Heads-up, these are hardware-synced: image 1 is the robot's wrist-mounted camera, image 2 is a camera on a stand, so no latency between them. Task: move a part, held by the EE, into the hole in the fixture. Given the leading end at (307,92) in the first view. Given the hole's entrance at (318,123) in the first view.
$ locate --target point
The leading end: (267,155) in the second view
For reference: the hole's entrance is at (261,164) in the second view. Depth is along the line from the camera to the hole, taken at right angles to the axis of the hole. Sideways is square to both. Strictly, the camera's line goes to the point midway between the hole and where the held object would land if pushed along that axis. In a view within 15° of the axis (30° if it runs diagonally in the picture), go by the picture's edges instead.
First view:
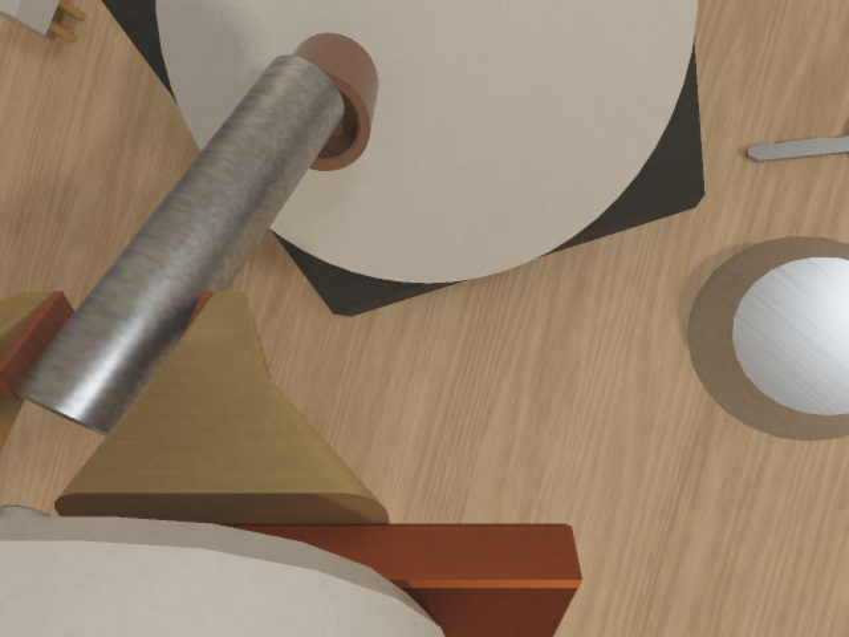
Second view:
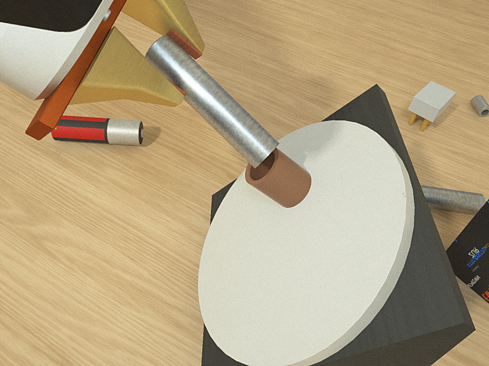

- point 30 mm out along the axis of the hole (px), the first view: (294,193)
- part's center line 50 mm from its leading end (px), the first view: (164,289)
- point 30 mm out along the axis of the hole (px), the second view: (217,133)
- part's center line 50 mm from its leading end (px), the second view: (193,83)
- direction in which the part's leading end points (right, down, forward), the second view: [0.72, 0.70, 0.03]
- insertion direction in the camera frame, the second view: [0.71, 0.47, 0.52]
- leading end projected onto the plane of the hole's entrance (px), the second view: (273,160)
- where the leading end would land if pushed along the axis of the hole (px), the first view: (310,84)
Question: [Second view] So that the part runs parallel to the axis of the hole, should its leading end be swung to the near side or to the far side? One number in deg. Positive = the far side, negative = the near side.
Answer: 30.9
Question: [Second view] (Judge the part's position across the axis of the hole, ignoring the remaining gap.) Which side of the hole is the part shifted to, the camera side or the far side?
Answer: The camera side, 6.9 mm.
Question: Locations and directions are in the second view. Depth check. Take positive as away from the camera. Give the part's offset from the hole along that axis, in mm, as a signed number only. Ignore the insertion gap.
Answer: -6.9
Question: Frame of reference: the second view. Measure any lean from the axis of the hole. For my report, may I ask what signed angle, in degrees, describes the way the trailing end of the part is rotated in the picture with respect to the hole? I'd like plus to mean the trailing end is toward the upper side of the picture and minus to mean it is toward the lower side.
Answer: +8.0°
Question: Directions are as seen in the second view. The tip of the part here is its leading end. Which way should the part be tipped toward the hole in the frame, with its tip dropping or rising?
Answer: rising
